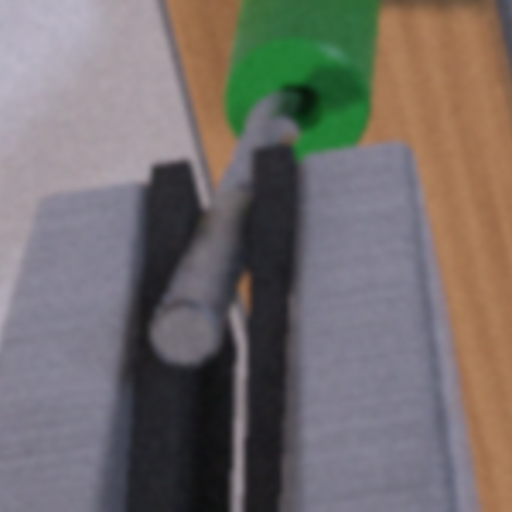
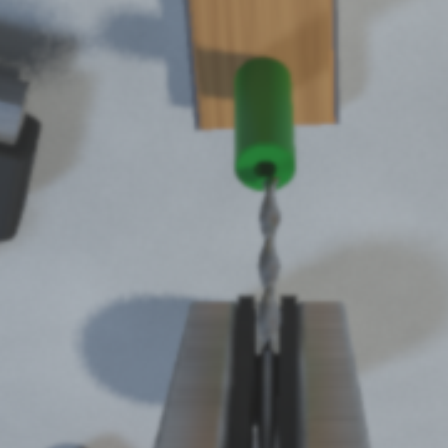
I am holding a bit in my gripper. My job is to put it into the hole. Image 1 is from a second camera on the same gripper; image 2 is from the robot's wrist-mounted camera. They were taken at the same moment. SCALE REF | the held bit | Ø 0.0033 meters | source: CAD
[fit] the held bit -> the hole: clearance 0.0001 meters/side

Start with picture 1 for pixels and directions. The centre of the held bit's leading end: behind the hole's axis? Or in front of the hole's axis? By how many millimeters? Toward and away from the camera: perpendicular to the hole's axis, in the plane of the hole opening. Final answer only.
In front, 0.5 mm
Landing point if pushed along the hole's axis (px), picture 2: (270, 173)
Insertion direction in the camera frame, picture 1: [0.06, -0.31, 0.95]
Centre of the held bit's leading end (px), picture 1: (280, 111)
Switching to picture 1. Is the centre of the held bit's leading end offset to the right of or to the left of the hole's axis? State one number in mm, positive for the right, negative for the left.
-1.0
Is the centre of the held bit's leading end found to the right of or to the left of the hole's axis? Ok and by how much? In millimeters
Left, 1.0 mm
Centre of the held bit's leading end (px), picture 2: (270, 180)
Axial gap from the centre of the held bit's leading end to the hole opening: 1.7 mm
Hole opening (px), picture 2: (265, 169)
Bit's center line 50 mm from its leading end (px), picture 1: (189, 326)
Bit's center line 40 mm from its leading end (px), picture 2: (267, 436)
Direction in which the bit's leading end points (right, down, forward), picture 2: [0.00, -0.76, 0.65]
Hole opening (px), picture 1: (296, 108)
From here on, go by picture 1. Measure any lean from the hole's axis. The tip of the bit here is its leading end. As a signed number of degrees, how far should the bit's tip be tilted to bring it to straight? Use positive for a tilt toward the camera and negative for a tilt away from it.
+16°
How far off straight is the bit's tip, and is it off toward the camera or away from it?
16°, away from the camera
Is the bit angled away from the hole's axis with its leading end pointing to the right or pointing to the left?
Right
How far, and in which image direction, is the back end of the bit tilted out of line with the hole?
3° to the left
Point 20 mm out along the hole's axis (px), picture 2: (267, 259)
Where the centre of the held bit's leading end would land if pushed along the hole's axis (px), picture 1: (282, 98)
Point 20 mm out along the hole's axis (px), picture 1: (274, 275)
